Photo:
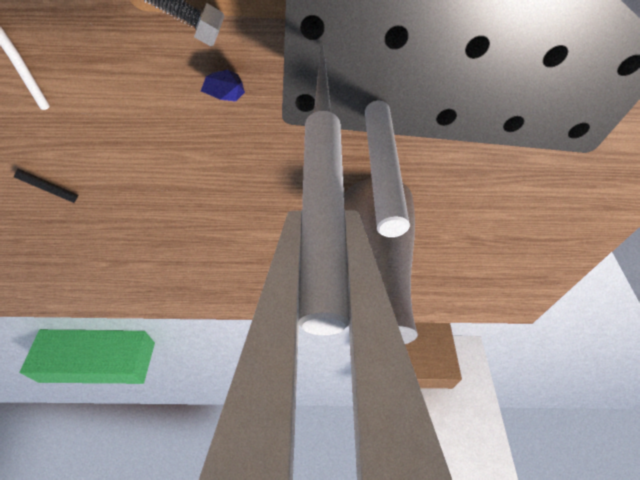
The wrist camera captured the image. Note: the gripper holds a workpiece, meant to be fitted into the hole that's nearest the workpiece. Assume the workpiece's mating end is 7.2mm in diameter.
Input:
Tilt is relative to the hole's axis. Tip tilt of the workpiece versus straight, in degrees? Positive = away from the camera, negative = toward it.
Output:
-2°
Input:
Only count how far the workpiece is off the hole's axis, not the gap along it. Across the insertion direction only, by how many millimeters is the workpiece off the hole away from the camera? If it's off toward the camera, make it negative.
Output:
+6.9 mm
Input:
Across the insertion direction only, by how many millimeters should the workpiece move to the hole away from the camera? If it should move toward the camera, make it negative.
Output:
-6.9 mm
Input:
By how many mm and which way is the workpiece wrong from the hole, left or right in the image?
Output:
4.5 mm right
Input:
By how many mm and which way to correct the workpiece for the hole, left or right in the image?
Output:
4.5 mm left
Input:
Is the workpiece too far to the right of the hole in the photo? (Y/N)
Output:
Y
